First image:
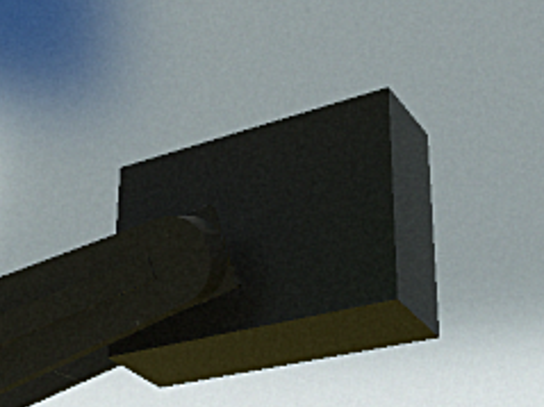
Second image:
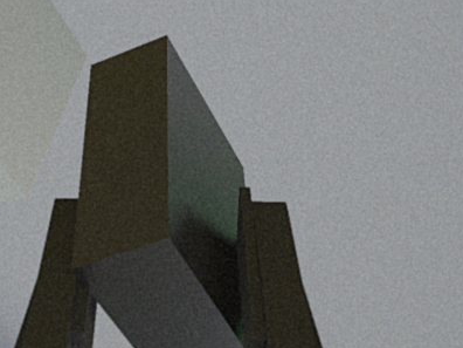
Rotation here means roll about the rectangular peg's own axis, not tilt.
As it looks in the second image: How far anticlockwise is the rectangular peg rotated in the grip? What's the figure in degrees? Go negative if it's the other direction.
26

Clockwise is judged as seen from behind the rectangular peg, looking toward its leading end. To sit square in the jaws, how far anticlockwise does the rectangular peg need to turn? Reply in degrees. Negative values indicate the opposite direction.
-26

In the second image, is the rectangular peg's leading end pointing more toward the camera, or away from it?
Away

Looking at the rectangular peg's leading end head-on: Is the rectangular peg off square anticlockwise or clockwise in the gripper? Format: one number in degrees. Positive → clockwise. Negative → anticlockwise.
26

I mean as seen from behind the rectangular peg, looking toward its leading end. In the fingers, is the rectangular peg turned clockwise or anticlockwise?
Anticlockwise
